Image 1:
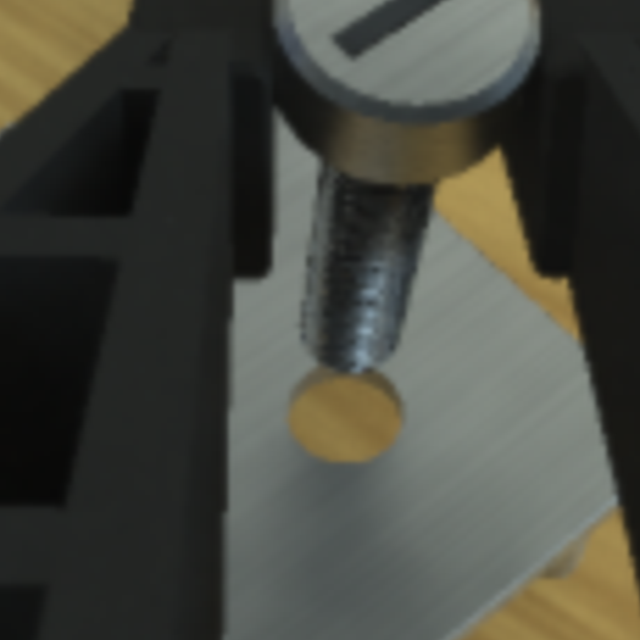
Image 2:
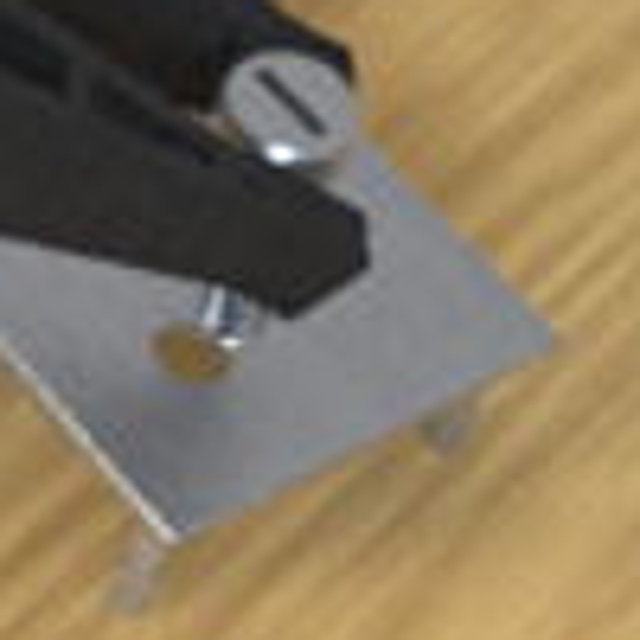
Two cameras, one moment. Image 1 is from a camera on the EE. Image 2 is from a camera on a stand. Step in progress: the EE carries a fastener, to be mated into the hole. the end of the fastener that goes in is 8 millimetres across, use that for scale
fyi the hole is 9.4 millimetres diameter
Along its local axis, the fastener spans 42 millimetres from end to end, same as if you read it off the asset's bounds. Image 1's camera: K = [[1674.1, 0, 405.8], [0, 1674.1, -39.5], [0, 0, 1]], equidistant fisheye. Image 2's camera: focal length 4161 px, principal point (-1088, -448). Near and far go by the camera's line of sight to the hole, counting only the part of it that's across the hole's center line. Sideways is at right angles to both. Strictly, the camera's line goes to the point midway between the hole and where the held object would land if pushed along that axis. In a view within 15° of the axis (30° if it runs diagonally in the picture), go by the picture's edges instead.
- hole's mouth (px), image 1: (345, 411)
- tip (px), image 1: (349, 330)
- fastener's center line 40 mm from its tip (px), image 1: (406, 26)
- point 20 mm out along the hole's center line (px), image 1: (353, 275)
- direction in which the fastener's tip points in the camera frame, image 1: [-0.11, 0.62, 0.78]
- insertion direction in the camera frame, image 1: [-0.06, 0.70, 0.72]
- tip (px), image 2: (233, 317)
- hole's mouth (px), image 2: (192, 350)
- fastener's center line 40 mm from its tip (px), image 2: (286, 113)
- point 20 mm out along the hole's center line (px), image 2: (234, 249)
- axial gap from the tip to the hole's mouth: 8 mm
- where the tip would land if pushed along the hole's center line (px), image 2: (217, 356)
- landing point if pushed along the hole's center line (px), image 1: (346, 380)

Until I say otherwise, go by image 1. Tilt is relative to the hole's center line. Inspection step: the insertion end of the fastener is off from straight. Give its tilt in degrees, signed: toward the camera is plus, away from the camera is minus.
-6°

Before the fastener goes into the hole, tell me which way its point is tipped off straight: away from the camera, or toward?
Away

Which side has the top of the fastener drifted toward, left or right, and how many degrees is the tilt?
Right, 3°

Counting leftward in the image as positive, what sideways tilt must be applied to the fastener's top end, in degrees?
3°

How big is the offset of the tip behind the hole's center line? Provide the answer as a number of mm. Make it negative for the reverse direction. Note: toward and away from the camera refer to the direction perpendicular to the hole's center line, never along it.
3

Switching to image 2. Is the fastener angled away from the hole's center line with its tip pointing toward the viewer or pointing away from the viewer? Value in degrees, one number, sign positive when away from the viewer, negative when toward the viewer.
4

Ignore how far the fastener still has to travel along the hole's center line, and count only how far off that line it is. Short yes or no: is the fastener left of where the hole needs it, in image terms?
No
